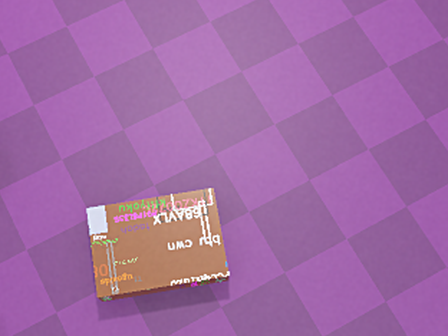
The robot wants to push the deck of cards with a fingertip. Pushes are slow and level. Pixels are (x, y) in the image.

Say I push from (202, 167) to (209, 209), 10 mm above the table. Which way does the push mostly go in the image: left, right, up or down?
down

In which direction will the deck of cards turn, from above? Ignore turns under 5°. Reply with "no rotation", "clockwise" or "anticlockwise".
clockwise
